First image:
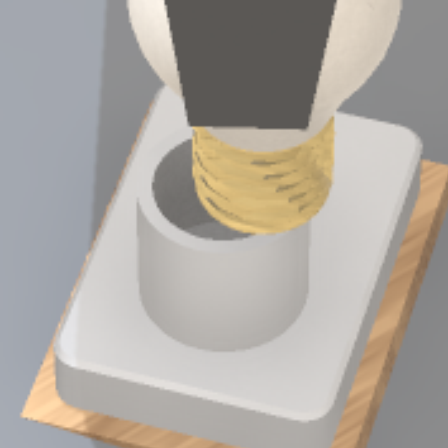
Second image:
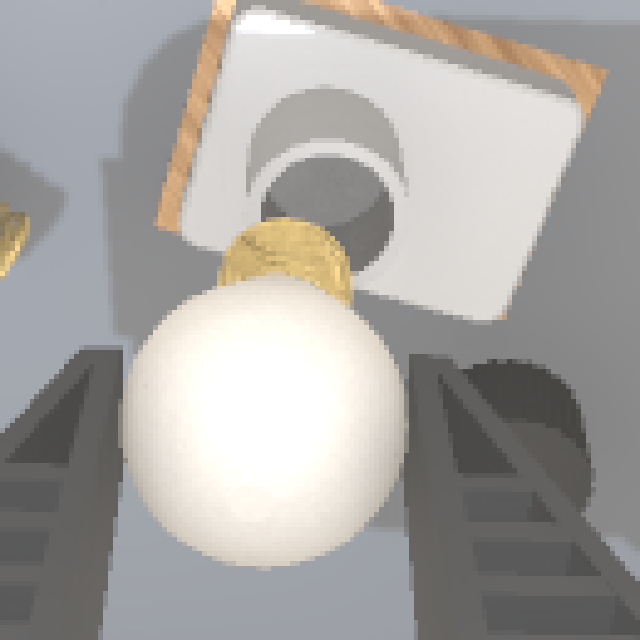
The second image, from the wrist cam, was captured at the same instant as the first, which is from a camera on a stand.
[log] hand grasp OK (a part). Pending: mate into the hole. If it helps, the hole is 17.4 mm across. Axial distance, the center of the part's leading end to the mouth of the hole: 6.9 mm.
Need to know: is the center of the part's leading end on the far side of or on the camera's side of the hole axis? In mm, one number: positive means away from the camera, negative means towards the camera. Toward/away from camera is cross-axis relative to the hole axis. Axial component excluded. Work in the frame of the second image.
4.6
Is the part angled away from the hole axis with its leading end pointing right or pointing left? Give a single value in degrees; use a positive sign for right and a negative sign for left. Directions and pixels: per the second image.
4
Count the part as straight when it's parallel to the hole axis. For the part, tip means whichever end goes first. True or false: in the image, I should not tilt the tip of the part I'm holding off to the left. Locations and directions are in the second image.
False
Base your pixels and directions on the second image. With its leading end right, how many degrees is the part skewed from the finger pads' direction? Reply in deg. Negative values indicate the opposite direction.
4
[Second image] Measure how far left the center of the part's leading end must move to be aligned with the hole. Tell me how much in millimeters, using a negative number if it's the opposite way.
-5.4
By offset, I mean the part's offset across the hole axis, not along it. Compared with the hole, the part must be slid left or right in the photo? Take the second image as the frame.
Right
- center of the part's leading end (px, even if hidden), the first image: [263, 181]
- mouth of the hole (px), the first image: [223, 185]
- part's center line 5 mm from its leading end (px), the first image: [263, 156]
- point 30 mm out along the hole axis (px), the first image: [223, 17]
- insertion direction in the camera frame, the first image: [0.03, 0.67, 0.74]
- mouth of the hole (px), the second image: [327, 218]
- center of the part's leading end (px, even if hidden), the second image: [286, 275]
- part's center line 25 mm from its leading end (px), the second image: [272, 372]
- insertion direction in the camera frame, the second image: [0.00, -0.56, 0.83]
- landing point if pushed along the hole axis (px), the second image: [286, 252]
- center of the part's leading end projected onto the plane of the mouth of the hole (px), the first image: [262, 218]
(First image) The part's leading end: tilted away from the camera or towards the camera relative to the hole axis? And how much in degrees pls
4 deg away
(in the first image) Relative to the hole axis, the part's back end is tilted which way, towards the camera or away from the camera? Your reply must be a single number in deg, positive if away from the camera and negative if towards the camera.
-4
